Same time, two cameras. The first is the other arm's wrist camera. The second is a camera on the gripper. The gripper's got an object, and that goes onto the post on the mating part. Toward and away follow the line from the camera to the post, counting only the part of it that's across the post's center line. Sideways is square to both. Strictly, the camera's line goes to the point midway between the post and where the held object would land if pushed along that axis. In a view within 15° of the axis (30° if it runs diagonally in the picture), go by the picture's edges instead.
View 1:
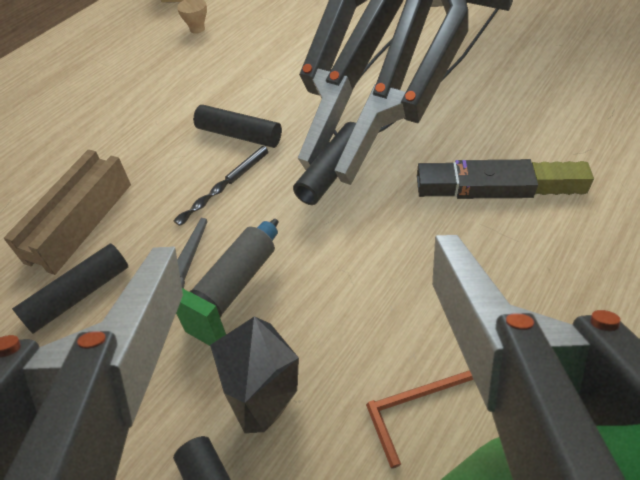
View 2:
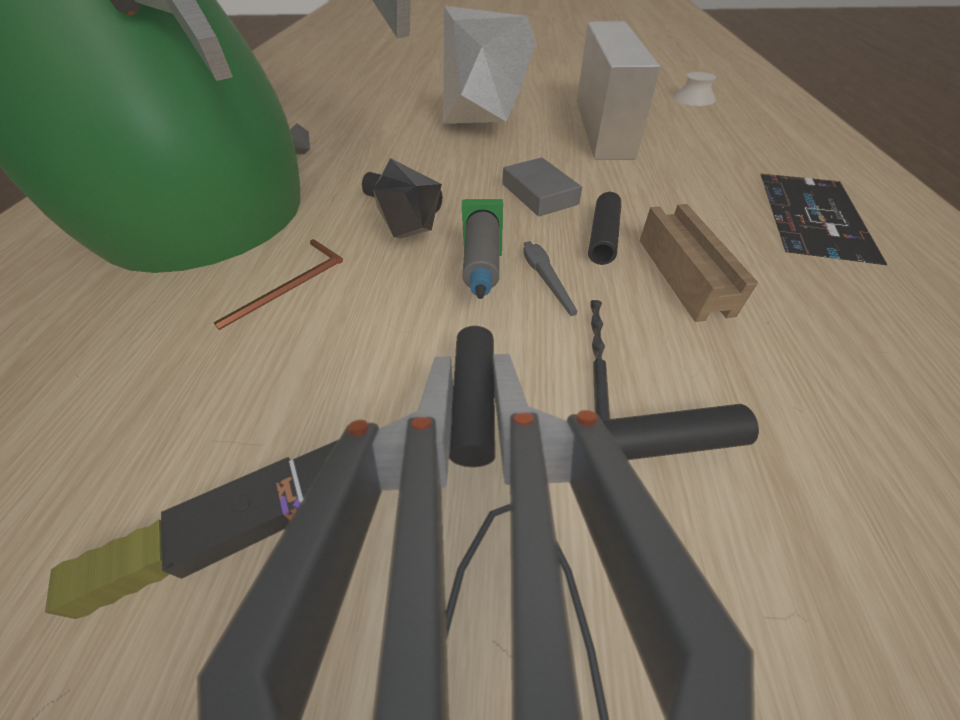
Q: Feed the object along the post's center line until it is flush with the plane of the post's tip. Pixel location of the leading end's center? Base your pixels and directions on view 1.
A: (279, 224)
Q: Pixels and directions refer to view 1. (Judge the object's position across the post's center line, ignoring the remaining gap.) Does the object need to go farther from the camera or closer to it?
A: Closer to the camera, by 0.8 mm.
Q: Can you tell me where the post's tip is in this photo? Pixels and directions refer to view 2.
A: (480, 296)
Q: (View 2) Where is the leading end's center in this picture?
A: (475, 338)
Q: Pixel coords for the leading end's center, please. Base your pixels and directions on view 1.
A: (305, 194)
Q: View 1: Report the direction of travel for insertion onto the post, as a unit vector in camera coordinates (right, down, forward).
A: [-0.53, 0.69, -0.50]
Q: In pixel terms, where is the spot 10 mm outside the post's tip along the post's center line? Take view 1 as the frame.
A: (288, 206)
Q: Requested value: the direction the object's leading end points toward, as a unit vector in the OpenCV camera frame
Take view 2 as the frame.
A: [0.01, -0.76, 0.65]
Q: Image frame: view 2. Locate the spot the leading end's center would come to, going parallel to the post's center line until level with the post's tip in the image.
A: (476, 300)
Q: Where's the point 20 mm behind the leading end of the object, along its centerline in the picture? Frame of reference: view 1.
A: (326, 167)
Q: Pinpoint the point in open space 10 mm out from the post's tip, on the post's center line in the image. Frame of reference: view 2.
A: (479, 313)
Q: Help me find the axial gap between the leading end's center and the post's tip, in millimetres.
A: 21.2
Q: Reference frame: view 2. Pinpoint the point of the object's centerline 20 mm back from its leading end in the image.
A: (473, 381)
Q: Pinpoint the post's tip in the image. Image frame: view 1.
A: (276, 220)
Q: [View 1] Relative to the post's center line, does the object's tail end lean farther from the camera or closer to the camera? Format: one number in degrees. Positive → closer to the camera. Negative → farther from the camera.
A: 0
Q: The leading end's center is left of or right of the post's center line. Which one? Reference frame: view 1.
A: Right
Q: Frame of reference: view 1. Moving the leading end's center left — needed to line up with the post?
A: Yes
